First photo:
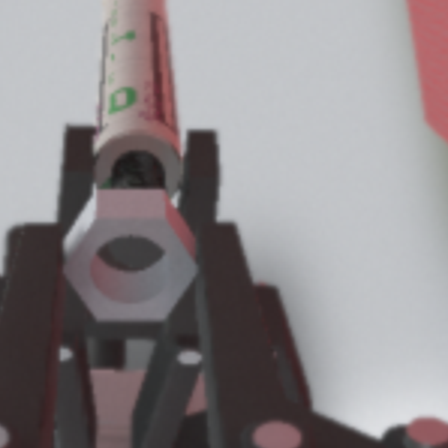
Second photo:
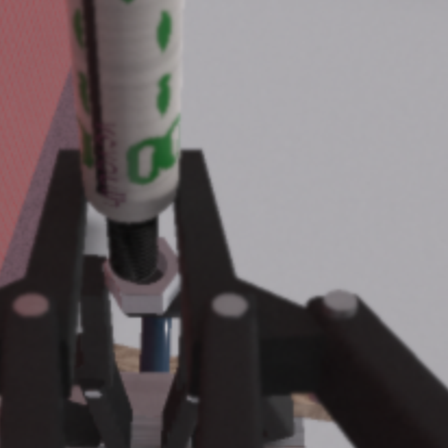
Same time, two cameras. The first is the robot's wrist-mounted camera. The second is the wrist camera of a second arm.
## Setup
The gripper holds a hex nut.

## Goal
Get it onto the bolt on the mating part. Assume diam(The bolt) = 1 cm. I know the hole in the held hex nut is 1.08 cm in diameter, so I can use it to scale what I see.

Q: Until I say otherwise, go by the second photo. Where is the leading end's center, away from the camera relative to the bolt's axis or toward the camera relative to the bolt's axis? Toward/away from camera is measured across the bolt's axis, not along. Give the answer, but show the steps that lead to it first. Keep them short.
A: Leading end at (143, 265), bolt at (133, 262)
Gap along the axis ≈ 18.0 mm
Pushed straight on, it lands at (142, 219)
Its miss has a component of 42.5 px away from the camera
Scale that way ≈ 3.98 px/mm
Offset = 42.5 / 3.98 = 10.7 mm
Final answer: Away
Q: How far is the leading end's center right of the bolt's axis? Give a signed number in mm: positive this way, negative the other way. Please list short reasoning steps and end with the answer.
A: Leading end at (143, 265), bolt at (133, 262)
Gap along the axis ≈ 18.0 mm
Pushed straight on, it lands at (142, 219)
Its miss has a component of 10.4 px right
Scale that way ≈ 4.86 px/mm
Offset = 10.4 / 4.86 = 2.1 mm
Final answer: 2.1
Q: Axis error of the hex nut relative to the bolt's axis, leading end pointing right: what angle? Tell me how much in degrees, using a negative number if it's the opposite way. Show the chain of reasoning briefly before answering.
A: Leading end at (143, 265)
10 mm back along its center line: (144, 287)
If it were straight, that would be at (144, 287)
The difference has a component of 0.0 px left
At about 4.23 px/mm, that's 0.0 / 4.23 = 0.0 mm
Its rear end leans asin(0.0 / 10) = 0° that way
Final answer: 0
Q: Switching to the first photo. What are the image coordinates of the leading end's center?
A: (130, 239)
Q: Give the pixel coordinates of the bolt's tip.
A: (138, 243)
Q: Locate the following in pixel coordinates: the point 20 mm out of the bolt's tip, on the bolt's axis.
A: (140, 311)
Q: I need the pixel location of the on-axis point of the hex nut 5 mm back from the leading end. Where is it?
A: (130, 257)
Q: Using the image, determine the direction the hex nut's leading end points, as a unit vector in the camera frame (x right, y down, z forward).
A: [-0.01, -0.34, 0.94]
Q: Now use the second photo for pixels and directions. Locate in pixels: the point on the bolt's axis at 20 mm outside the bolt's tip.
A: (135, 310)
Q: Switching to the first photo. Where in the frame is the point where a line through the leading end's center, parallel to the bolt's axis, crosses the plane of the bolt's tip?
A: (130, 182)
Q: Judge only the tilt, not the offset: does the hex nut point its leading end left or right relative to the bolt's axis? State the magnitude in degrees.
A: 0°
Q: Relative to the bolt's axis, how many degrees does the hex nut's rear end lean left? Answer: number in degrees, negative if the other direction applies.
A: 0
